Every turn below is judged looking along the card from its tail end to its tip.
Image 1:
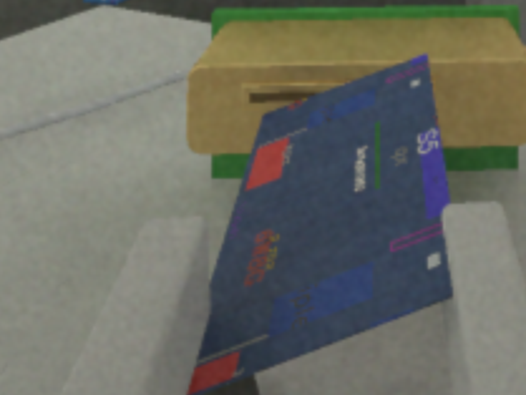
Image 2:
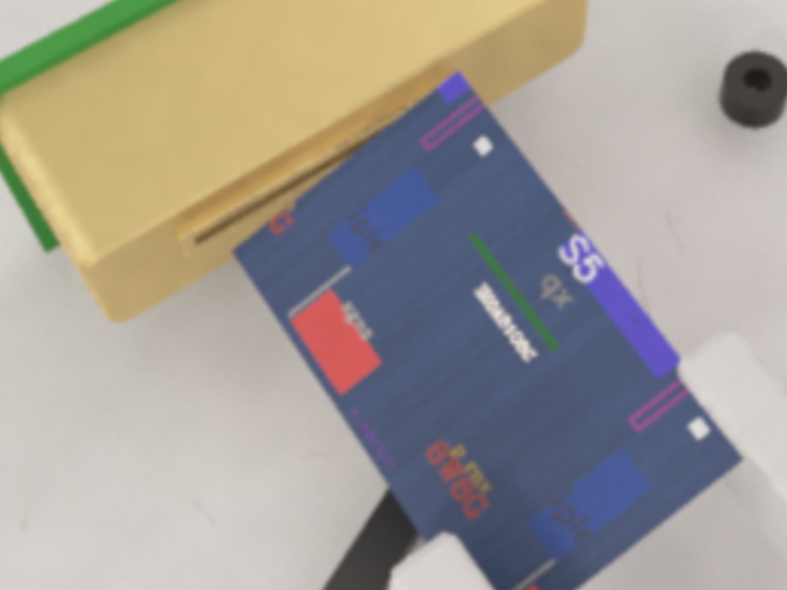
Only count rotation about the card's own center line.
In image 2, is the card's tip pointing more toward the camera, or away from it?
away
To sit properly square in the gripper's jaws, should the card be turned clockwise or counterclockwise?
clockwise
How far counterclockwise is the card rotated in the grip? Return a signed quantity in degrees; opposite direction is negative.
+20
